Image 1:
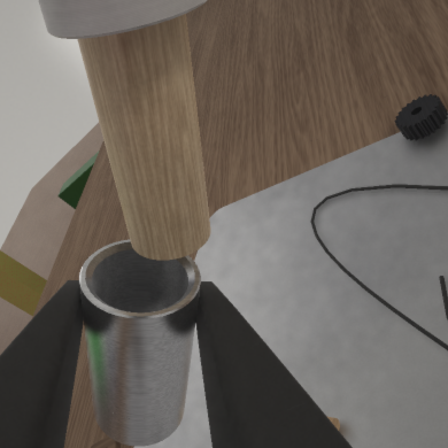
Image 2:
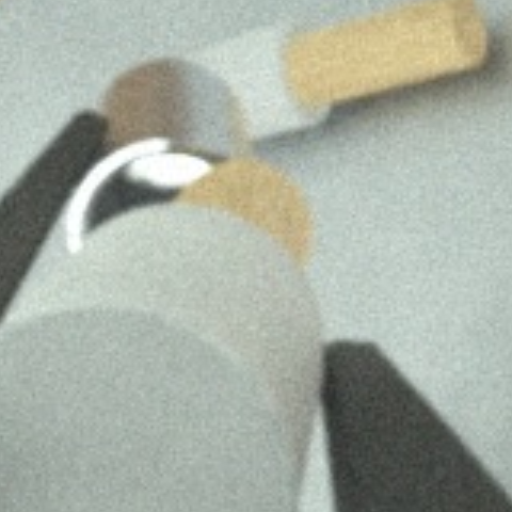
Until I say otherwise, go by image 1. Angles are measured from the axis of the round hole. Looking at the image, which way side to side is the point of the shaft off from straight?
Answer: Right

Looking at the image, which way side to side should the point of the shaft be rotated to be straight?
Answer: Left

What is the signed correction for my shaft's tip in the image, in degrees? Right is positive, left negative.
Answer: -12°

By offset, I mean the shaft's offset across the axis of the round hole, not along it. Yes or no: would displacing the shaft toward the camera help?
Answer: Yes

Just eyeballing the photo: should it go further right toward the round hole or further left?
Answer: It should go further left.
